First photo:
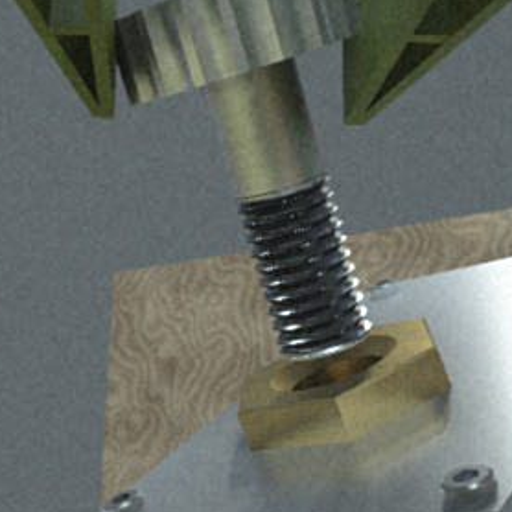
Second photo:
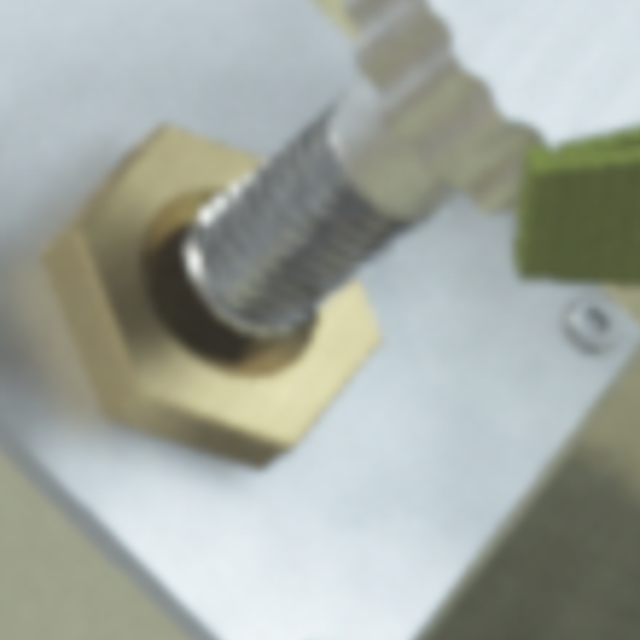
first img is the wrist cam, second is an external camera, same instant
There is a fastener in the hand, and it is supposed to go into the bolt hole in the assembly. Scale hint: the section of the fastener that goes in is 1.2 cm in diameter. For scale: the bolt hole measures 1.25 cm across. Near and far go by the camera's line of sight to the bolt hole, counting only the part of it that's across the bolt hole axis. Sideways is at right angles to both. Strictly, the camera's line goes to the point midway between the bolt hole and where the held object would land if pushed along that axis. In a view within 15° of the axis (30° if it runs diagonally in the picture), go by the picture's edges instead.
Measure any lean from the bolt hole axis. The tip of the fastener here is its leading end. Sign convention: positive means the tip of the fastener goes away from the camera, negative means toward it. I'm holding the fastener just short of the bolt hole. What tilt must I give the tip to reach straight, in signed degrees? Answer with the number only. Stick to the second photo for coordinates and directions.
4
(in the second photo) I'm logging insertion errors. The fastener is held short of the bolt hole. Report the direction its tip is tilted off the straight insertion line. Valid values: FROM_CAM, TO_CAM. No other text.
TO_CAM
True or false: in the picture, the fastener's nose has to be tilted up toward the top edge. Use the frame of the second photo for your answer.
True
